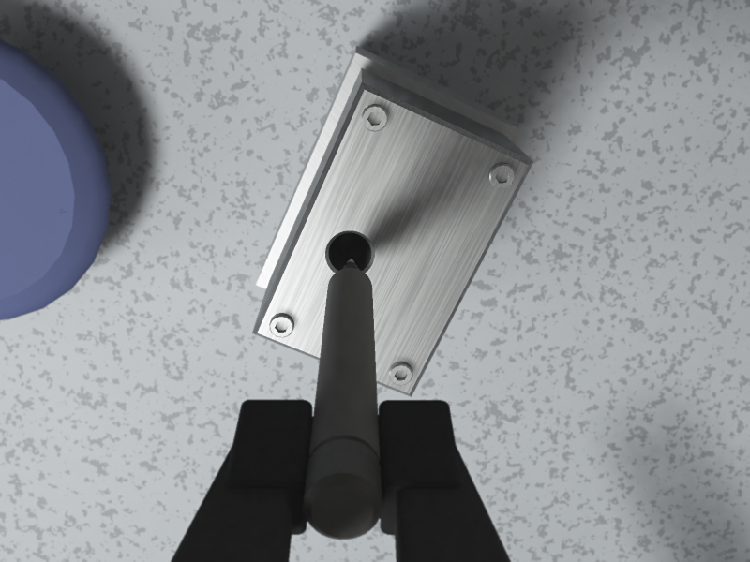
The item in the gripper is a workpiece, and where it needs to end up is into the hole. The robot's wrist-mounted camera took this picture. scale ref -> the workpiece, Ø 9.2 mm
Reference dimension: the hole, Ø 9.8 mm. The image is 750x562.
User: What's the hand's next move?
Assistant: Shift the workpiece 1 mm toward the viewer. Then guide it straight in.
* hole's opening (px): [350, 254]
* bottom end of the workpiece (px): [351, 261]
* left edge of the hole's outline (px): [328, 253]
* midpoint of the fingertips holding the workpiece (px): [345, 423]
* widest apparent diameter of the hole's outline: 43 px
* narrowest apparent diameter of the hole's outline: 41 px
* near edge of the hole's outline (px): [350, 233]
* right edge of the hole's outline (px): [371, 255]
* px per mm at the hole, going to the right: 4.4
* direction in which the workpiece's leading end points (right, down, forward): [-0.02, -0.33, 0.94]
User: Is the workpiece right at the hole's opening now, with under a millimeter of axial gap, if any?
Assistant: yes
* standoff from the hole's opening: 0 mm
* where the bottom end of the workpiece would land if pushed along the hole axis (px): [351, 260]
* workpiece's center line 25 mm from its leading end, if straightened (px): [349, 299]
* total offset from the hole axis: 1 mm
